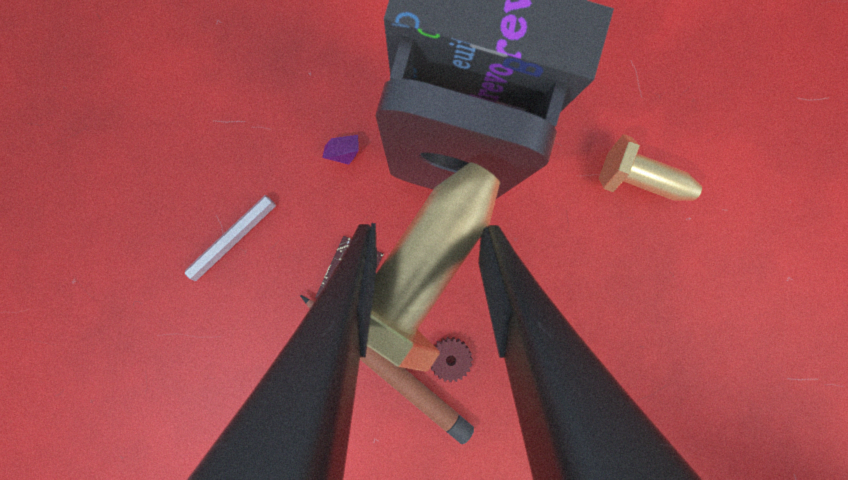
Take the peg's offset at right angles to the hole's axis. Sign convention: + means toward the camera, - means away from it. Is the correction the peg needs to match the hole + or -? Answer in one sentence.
The correction is -.
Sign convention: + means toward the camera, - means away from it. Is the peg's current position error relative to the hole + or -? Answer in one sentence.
The error is +.
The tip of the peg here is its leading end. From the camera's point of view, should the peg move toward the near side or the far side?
Toward the far side.
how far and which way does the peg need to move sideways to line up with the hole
10 mm left
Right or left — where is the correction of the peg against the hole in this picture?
Left
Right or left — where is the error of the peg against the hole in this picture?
Right
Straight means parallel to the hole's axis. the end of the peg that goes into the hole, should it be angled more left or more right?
left
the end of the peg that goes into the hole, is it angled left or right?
right
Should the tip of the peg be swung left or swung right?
It should be swung left.
